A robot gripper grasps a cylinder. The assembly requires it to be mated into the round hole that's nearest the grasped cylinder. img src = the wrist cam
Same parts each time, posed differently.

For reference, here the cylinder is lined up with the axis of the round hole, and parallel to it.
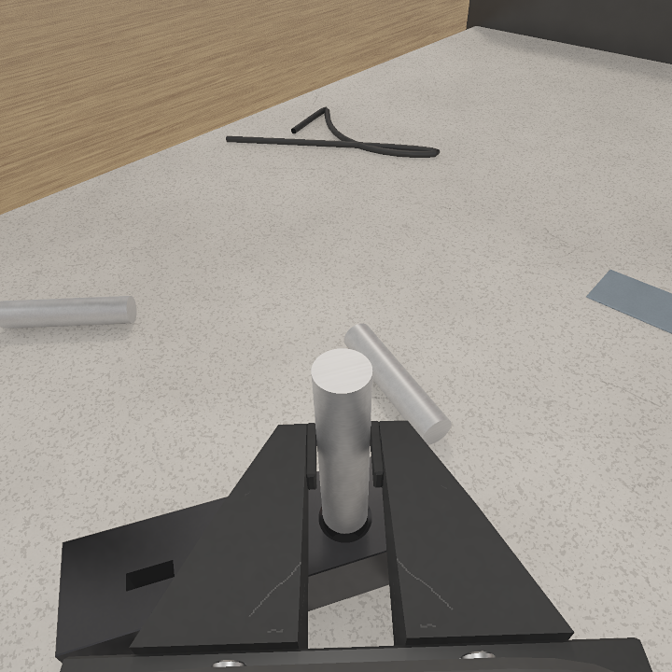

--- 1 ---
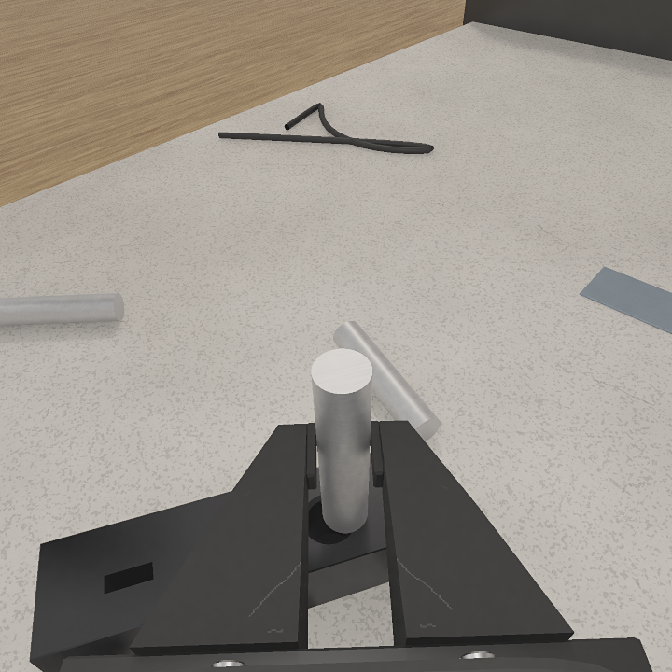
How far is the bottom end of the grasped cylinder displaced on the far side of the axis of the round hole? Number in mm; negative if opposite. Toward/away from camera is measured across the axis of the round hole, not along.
1.5

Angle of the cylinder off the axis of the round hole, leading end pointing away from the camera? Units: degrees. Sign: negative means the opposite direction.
0

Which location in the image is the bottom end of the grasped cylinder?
(345, 511)

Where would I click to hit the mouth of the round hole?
(329, 518)

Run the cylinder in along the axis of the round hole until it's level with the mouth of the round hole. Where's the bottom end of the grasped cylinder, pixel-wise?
(345, 512)

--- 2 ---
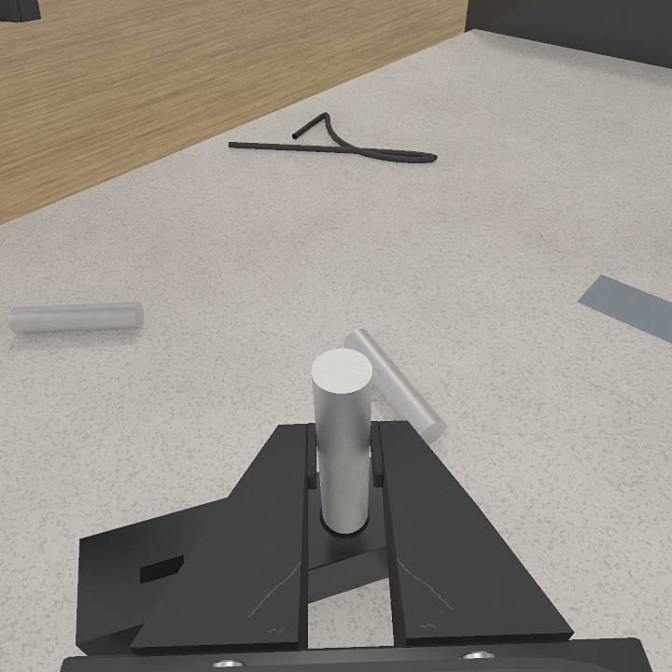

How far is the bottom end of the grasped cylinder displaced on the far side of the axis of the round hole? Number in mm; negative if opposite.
-5.2

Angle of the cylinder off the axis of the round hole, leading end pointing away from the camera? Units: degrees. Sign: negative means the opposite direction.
0

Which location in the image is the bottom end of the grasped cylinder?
(345, 512)

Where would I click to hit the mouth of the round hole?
(344, 514)

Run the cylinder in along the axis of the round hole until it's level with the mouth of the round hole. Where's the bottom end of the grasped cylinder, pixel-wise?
(345, 531)

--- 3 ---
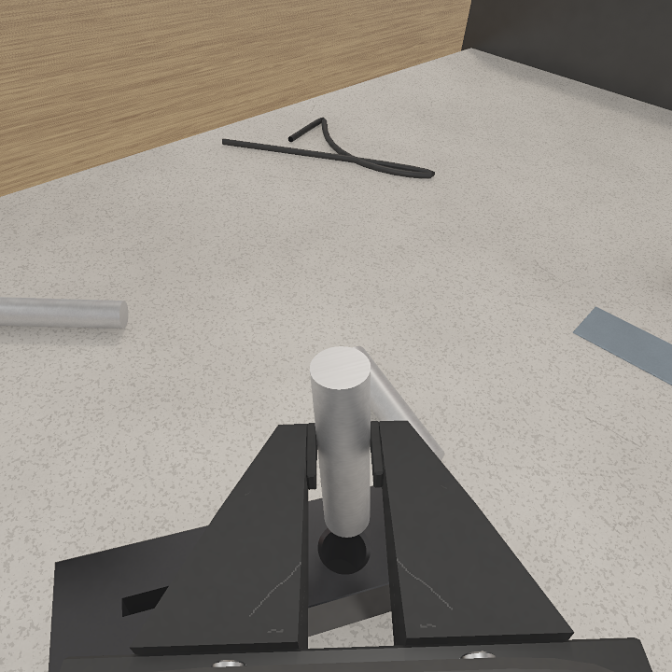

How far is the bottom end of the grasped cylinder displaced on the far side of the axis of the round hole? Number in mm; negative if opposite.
4.0

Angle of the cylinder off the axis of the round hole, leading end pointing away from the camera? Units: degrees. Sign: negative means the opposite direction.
-1

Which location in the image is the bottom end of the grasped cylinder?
(347, 516)

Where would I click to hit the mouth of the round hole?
(344, 547)

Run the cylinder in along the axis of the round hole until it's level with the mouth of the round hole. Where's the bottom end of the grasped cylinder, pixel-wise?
(344, 533)

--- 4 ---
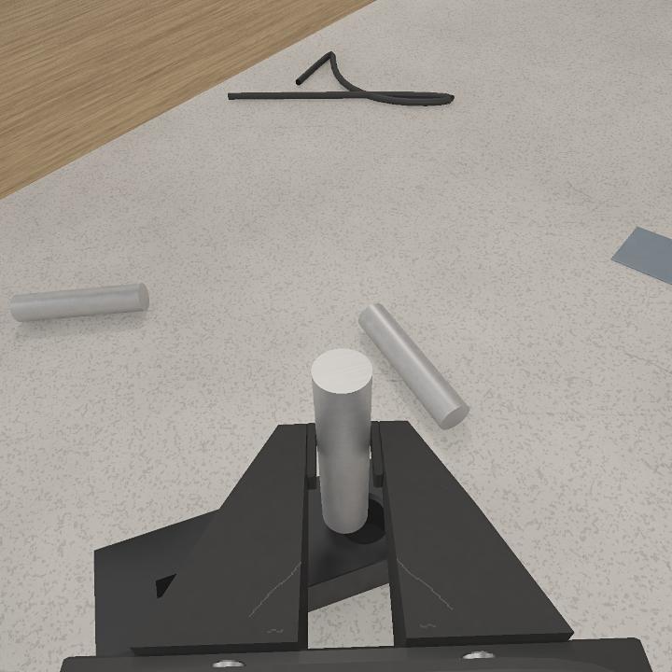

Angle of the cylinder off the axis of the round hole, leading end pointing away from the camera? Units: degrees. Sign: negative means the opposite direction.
-6

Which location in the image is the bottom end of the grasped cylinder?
(345, 512)

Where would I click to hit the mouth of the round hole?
(364, 517)

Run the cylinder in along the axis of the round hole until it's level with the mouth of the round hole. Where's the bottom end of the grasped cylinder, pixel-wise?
(346, 519)

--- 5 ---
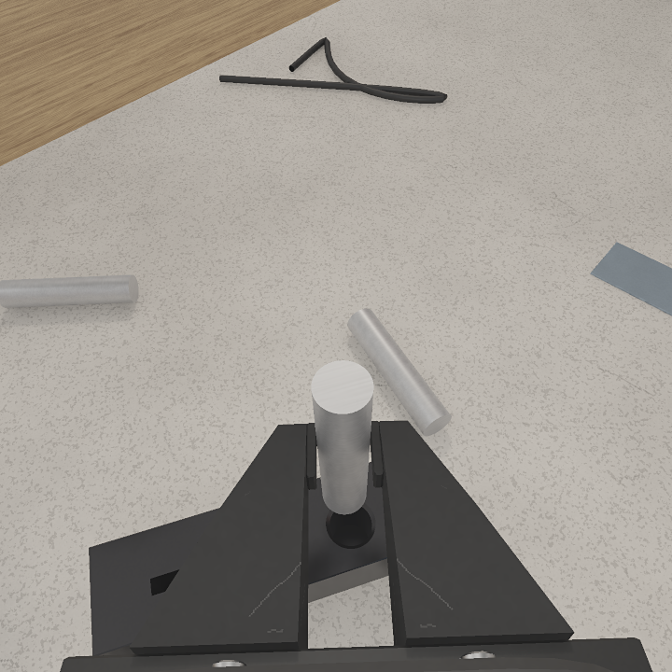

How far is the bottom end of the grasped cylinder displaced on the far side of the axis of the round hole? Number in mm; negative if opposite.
4.0

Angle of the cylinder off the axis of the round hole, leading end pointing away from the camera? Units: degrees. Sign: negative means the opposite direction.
0

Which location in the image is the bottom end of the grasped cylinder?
(344, 492)

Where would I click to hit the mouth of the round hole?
(350, 523)

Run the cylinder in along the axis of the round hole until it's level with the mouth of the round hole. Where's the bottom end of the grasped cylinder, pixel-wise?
(344, 509)

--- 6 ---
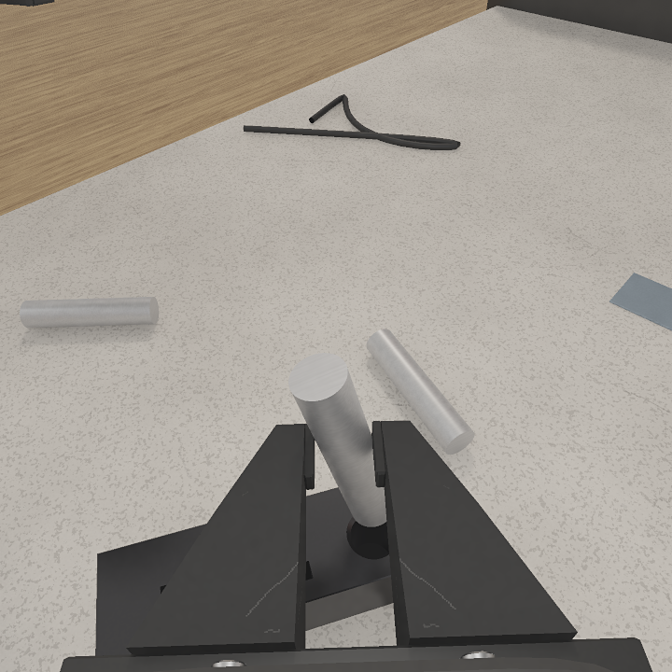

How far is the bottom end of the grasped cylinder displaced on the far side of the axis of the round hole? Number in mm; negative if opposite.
3.6

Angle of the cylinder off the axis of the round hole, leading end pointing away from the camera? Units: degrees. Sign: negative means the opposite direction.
1

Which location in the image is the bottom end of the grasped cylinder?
(372, 505)

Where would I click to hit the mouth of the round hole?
(372, 533)

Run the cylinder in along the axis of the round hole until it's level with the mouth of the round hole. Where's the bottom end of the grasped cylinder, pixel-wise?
(371, 520)

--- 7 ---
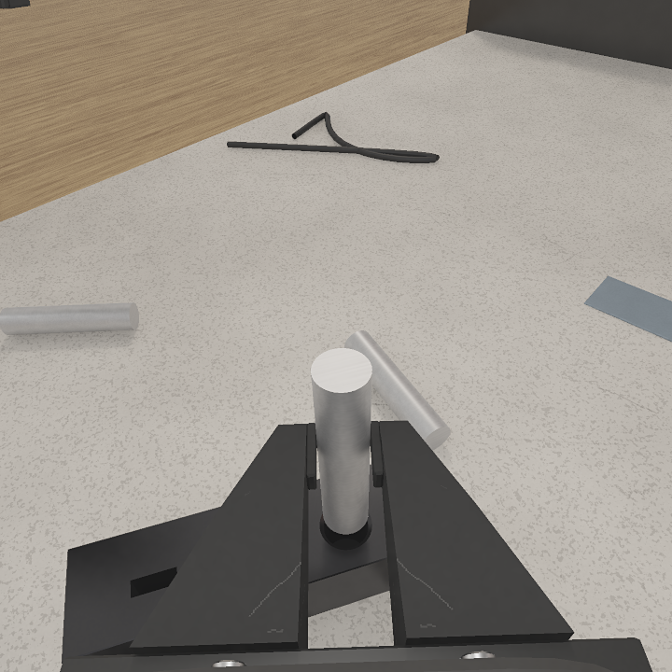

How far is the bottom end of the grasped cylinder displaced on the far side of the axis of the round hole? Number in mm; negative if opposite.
-0.1

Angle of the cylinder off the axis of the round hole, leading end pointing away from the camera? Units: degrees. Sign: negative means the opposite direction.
0

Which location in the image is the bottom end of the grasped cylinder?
(345, 512)

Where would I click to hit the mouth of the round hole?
(345, 524)

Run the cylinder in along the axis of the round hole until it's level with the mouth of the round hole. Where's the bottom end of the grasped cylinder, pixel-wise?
(345, 524)
